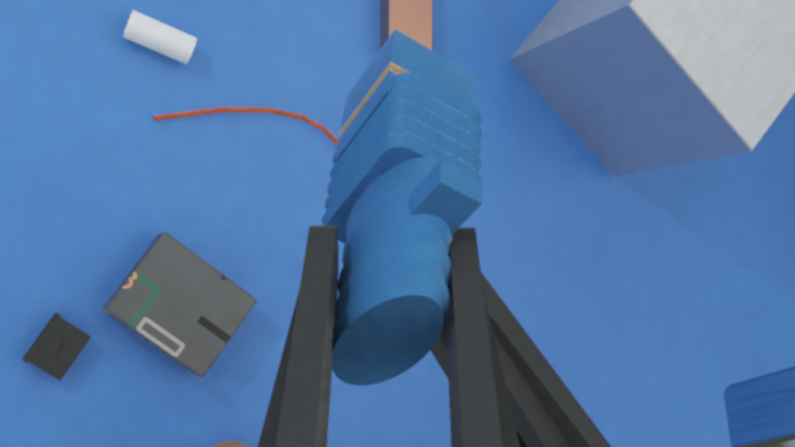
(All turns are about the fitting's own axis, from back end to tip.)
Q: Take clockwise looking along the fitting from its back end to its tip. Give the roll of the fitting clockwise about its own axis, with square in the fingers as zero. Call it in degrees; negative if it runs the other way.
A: 31
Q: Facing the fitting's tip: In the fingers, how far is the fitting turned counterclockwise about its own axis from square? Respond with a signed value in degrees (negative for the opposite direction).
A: 31
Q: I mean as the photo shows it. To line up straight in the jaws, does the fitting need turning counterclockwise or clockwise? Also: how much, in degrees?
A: Counterclockwise, 31 degrees
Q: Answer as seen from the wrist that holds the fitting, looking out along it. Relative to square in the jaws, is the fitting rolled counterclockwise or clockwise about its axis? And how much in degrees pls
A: Clockwise, 31 degrees
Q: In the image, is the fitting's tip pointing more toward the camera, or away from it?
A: Away
